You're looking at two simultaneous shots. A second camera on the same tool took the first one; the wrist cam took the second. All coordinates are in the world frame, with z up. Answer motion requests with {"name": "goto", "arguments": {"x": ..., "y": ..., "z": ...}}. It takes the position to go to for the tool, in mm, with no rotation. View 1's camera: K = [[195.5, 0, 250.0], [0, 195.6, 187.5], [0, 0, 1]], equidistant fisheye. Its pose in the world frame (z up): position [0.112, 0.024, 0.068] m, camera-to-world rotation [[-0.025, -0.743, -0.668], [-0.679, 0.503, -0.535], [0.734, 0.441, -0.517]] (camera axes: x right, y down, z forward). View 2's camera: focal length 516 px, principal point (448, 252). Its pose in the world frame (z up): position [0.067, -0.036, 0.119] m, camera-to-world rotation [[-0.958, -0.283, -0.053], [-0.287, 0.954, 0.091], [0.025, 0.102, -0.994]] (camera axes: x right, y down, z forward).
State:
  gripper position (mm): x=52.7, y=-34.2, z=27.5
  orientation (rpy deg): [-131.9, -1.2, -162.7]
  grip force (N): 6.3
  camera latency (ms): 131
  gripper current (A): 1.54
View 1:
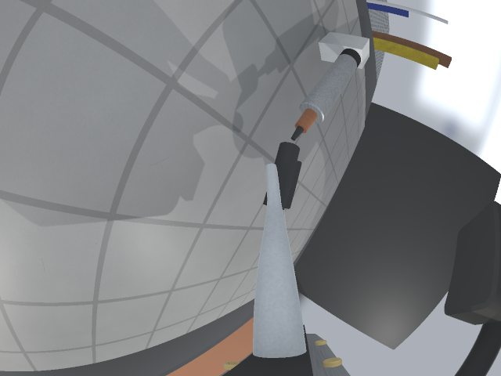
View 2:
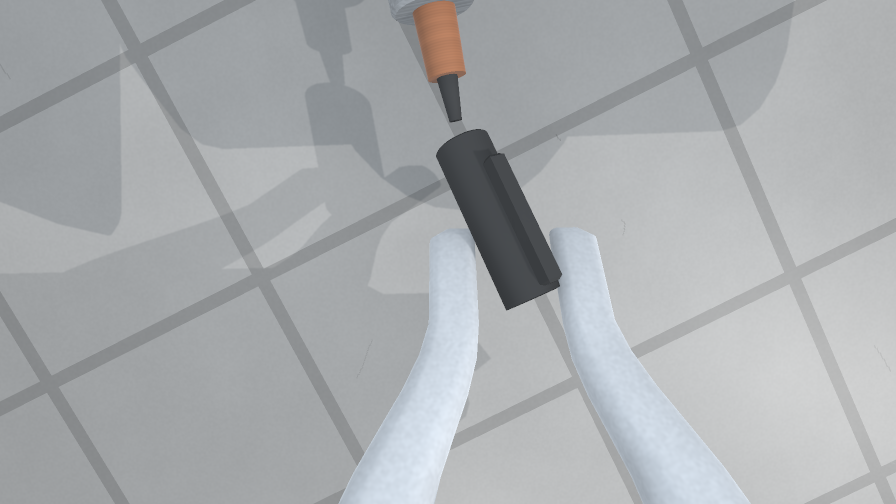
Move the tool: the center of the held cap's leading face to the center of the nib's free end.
{"name": "goto", "arguments": {"x": 54.8, "y": -37.9, "z": 26.6}}
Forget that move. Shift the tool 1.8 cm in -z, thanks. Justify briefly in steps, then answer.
Now at x=52.7, y=-34.2, z=27.5
Move by x=0.0, y=0.0, z=-18.0
x: 52.7 + 0.0 = 52.7
y: -34.2 + 0.0 = -34.2
z: 27.5 - 18.0 = 9.5
So: {"name": "goto", "arguments": {"x": 52.7, "y": -34.2, "z": 9.5}}
